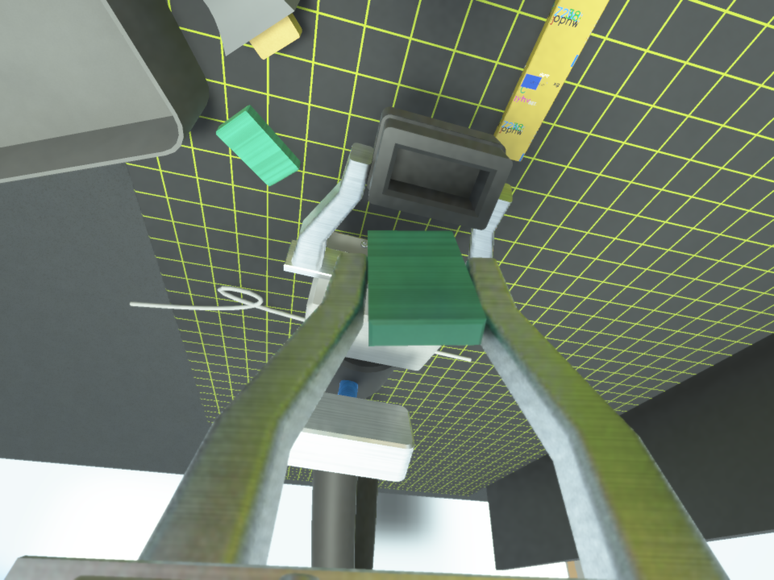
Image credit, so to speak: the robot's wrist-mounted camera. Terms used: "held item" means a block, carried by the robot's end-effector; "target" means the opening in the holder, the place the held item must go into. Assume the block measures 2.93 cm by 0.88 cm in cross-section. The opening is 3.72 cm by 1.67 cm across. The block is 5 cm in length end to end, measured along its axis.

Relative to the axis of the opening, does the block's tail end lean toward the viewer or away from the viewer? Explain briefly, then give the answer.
If it were straight, the block would be seen about 27° from end-on
It's seen about 29° from end-on
Its tail end leans 29 - 27 = 2° away from the viewer, so its tip points toward the viewer
Answer: Away
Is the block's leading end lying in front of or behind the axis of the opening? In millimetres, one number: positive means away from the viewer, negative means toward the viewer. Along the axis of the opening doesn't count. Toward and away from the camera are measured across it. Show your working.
Tip at x=409, y=240, opening at x=438, y=182
Gap along the axis ≈ 27.3 mm
Pushed straight in, it lands at x=406, y=210
Its miss has a component of 21.0 px away from the viewer
Scale that way ≈ 2.37 px/mm
Offset = 21.0 / 2.37 = 8.9 mm
Answer: +8.9
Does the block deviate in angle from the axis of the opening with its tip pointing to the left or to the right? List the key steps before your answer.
Tip at x=409, y=240
50 mm back along its center line: x=426, y=334
If it were straight, that would be at x=417, y=330
The difference has a component of 8.5 px to the right
At about 3.99 px/mm, that's 8.5 / 3.99 = 2.1 mm
Its tail end leans asin(2.1 / 50) = 2° that way, so its tip points to the left
Answer: Left
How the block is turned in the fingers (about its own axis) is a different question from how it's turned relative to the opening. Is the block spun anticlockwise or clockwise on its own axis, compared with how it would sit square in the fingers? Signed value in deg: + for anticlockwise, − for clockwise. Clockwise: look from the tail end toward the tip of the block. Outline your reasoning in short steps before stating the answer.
Across its tip, its midline runs from x=370, y=240 to x=447, y=240
Square in the fingers, that would run from x=370, y=240 to x=447, y=240
So it's rolled about 0°
Answer: 0
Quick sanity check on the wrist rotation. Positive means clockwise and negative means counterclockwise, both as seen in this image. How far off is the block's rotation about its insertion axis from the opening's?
-13°
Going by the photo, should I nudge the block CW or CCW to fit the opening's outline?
Nudge it 13° CW.
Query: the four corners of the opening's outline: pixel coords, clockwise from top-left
x=398, y=149, x=491, y=173, x=475, y=212, x=387, y=190
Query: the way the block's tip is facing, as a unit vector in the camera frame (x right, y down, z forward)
[-0.04, -0.57, 0.82]
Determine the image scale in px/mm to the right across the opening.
2.6
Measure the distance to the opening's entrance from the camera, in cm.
16.5 cm
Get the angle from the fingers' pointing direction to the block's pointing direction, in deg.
7°
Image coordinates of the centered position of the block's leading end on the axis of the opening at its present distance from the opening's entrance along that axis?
x=446, y=208
